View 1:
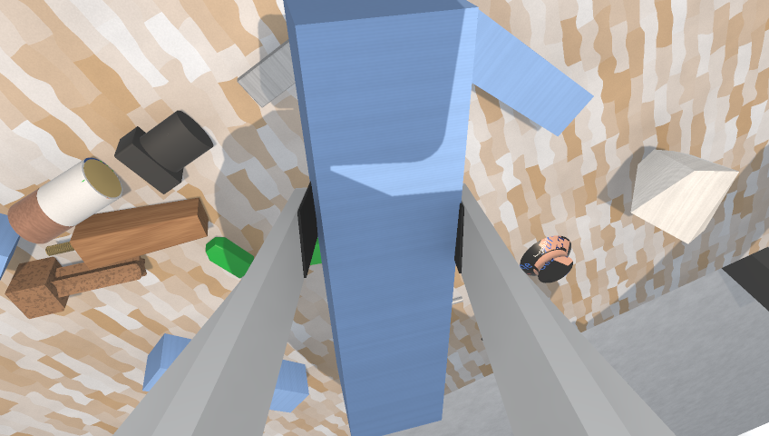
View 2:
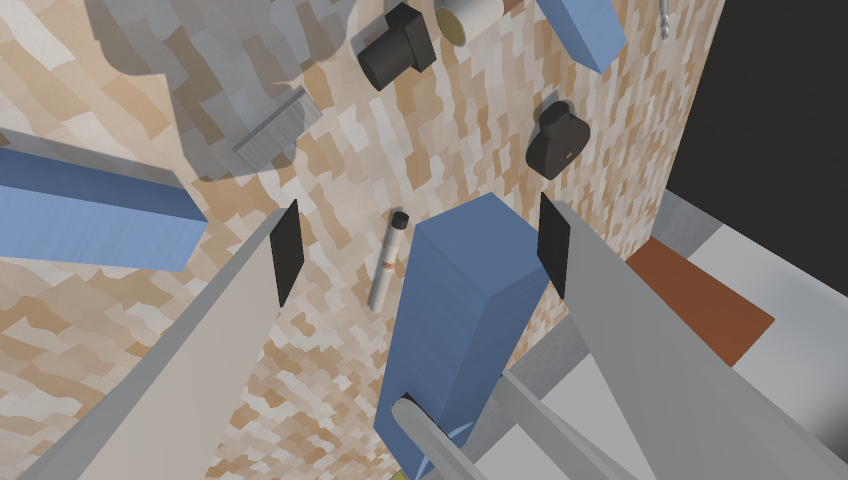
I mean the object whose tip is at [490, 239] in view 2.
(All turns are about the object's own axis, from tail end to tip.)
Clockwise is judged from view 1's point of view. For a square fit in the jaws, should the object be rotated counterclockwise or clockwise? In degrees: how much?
Clockwise, 13°
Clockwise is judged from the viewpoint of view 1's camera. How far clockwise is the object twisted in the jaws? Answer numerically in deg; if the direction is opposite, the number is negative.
-13
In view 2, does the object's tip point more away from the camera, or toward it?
Toward
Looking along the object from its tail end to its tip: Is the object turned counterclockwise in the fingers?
Yes
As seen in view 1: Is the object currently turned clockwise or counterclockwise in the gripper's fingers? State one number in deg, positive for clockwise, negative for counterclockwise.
-13
